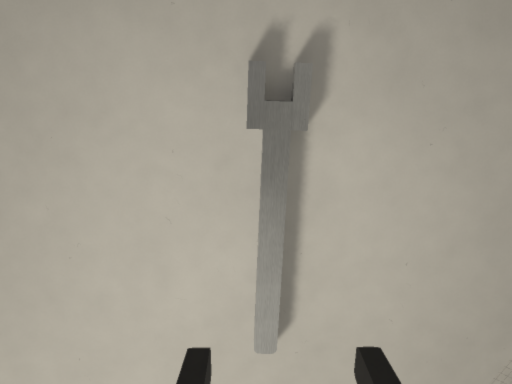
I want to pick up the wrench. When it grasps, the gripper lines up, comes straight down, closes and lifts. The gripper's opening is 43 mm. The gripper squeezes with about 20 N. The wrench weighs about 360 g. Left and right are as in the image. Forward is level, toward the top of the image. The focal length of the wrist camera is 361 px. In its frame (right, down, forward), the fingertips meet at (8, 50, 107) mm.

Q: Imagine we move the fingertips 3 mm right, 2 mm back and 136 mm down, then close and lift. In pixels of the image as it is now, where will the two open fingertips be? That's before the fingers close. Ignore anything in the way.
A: (237, 210) and (302, 210)

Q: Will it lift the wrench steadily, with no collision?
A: No.

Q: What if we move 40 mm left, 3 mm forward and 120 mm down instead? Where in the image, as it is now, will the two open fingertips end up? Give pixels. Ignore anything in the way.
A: (166, 212) and (236, 212)

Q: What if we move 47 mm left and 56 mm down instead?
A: (117, 268) and (215, 268)

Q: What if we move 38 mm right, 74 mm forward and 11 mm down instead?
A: (348, 99) and (506, 100)

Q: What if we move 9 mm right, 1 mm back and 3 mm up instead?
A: (242, 371) and (389, 370)

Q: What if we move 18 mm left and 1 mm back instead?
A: (151, 363) and (296, 362)

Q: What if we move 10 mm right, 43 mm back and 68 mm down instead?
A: (247, 331) and (331, 330)
